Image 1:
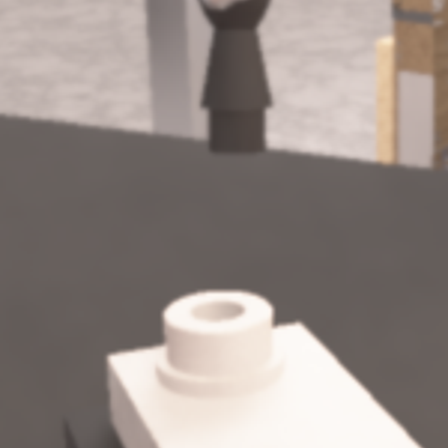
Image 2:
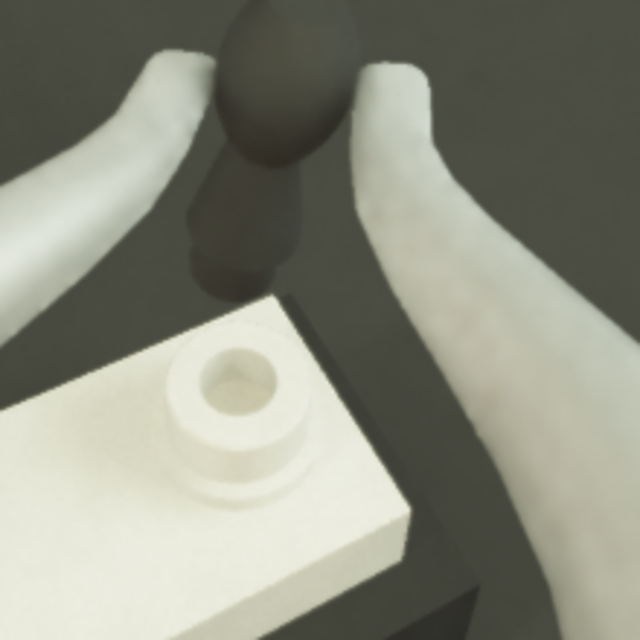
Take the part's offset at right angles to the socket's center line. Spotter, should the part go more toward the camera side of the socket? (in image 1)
No

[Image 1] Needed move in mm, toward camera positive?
-1.9 mm

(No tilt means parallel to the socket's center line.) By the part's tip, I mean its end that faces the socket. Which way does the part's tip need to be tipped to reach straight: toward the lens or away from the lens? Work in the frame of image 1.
Away from the lens, by 9.7°.

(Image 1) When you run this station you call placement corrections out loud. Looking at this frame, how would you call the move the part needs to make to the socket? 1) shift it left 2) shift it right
1
